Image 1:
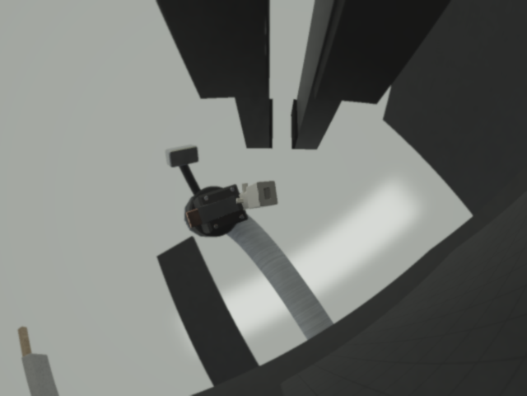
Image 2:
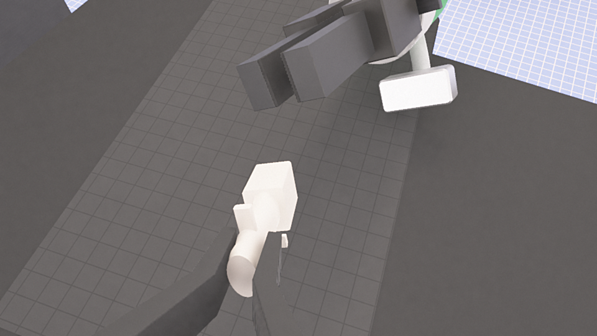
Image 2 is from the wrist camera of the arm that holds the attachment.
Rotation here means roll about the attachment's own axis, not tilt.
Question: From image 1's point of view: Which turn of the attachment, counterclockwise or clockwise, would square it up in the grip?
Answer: Counterclockwise

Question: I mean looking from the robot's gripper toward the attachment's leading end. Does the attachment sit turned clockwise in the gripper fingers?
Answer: No

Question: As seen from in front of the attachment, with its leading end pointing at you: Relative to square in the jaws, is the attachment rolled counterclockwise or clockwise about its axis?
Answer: Clockwise

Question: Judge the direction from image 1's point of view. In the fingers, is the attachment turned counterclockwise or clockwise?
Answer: Clockwise

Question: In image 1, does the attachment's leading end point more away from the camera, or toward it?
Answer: Toward
